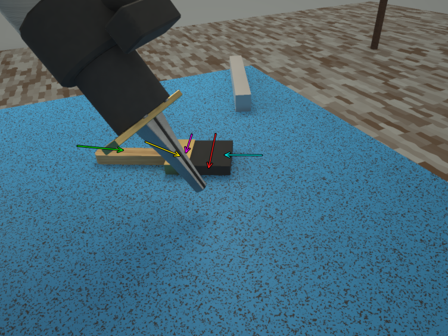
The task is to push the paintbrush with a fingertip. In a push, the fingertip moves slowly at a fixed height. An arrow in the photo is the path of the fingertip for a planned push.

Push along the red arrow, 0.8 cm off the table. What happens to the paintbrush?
It slides, and turns clockwise by about 35° (seen from above).
